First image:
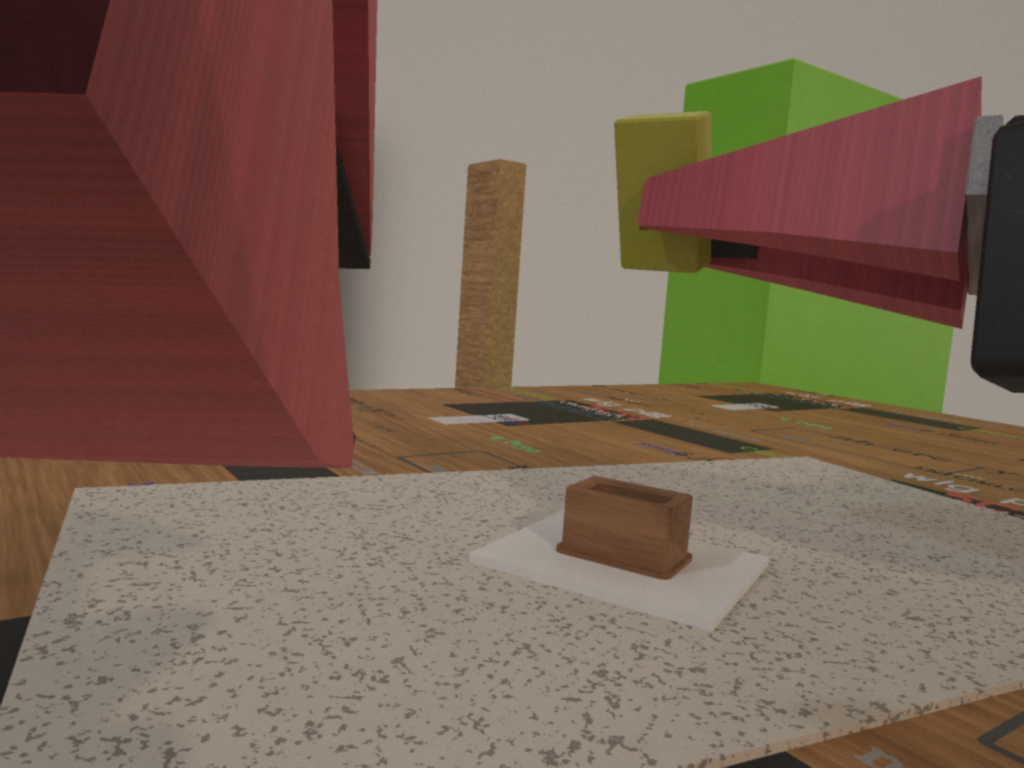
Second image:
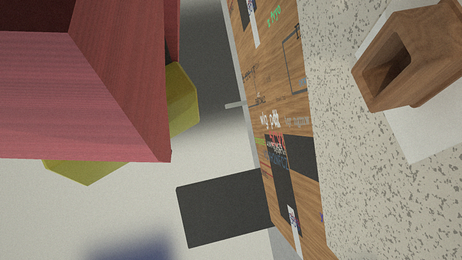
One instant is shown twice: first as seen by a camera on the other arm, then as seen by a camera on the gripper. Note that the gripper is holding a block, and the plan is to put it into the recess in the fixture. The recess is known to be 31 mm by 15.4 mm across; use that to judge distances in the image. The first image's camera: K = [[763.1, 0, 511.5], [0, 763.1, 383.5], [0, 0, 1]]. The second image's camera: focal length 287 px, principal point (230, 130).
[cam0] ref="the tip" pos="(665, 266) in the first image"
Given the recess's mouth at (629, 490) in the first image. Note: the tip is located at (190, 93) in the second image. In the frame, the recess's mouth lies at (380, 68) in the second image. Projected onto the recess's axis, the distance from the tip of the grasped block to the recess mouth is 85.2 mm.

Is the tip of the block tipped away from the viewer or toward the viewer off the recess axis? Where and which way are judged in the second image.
Away

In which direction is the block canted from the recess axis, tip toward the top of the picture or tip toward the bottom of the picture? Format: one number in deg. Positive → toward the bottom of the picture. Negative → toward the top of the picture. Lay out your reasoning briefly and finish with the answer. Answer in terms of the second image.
Tip at (190, 93)
50 mm back along its center line: (67, 159)
If it were straight, that would be at (58, 119)
The difference has a component of 40.4 px toward the bottom of the picture
At about 2.75 px/mm, that's 40.4 / 2.75 = 14.7 mm
Its rear end leans asin(14.7 / 50) = 17° that way, so its tip points toward the top of the picture
Answer: -17

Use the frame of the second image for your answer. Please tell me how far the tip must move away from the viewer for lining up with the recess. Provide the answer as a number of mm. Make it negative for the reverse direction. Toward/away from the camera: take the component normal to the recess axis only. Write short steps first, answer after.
The second image: tip at (190, 93), recess at (380, 68)
The first image: tip at (665, 266), recess at (629, 490)
Let g be the gap along the axis, d the offset away from the second image's camera, and s the offset downward in the second image
s ≈ -4.9 mm
In the second image it looks 67.1 mm out along the axis: 0.81 g + 0.59 d + 0.01 s = 67.1
In the first image it looks 5.7 mm across the axis (right is positive): -0.64 d - 0.77 s = 5.7
Solving: g = 85.1 mm, d = -3.0 mm
Answer: 3.0

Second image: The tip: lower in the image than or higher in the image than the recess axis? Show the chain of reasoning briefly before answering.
Tip at (190, 93), recess at (380, 68)
Gap along the axis ≈ 85.2 mm
Pushed straight in, it lands at (384, 56)
Its miss has a component of 11.2 px toward the top of the picture
Scale that way ≈ 2.3 px/mm
Offset = 11.2 / 2.3 = 4.9 mm
Answer: Higher

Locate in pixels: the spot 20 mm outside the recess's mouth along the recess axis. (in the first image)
(634, 439)

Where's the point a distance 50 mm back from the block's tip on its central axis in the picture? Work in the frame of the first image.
(661, 123)

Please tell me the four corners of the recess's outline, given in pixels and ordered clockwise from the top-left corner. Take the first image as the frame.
(584, 487), (600, 479), (675, 494), (661, 503)

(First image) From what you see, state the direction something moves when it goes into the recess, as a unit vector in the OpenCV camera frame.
[-0.07, 0.99, 0.12]

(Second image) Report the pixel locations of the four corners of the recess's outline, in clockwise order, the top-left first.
(392, 30), (410, 61), (371, 99), (358, 73)

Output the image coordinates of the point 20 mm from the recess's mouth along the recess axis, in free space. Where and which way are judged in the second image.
(339, 76)

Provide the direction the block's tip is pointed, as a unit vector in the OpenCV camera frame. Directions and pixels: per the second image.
[0.83, -0.50, 0.25]

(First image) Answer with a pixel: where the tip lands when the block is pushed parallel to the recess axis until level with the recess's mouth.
(644, 492)

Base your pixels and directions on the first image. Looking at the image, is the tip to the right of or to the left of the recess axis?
Right
